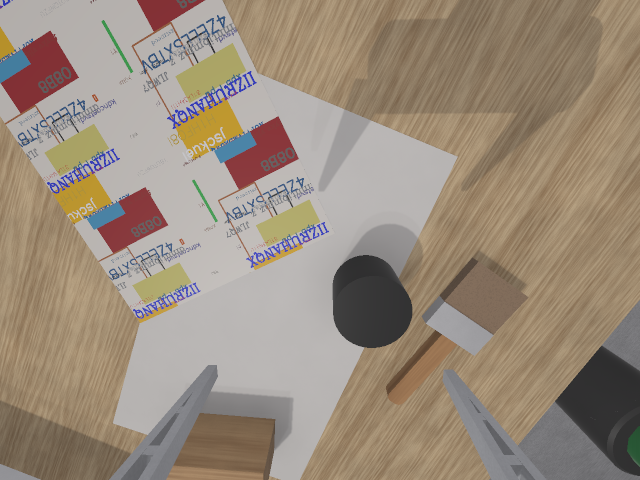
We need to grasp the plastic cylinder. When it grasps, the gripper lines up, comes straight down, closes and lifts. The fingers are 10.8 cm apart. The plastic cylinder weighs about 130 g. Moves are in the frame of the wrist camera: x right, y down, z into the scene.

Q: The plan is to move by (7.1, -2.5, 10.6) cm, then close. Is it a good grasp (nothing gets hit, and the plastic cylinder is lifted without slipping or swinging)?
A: No.

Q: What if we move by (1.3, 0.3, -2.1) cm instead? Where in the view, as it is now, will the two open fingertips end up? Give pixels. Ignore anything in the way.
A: (232, 398) and (495, 404)

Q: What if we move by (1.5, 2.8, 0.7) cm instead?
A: (251, 420) and (467, 425)

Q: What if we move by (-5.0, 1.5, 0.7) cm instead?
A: (122, 395) and (336, 399)

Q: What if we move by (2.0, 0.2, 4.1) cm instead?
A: (271, 345) and (448, 348)

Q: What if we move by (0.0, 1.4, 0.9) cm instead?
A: (223, 392) and (436, 396)

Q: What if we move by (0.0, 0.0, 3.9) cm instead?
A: (238, 343) and (416, 346)

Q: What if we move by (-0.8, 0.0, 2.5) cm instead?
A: (217, 351) and (409, 355)

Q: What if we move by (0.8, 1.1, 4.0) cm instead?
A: (252, 360) and (430, 363)
